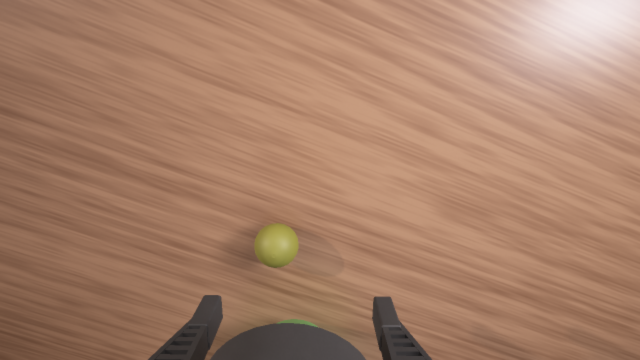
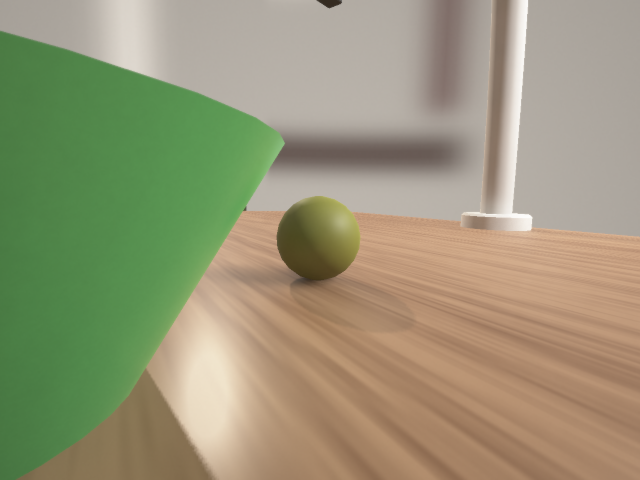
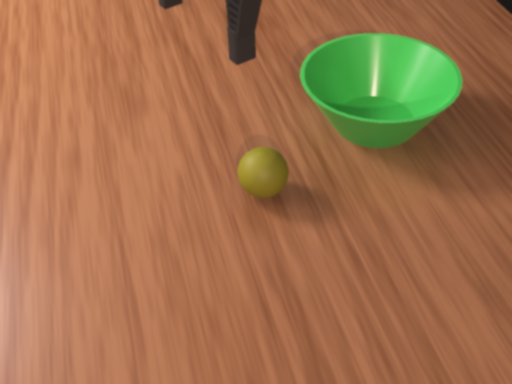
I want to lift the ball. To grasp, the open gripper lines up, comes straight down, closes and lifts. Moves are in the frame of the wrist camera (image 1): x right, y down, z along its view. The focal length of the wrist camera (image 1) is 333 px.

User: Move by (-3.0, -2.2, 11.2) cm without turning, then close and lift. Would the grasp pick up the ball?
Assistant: No.
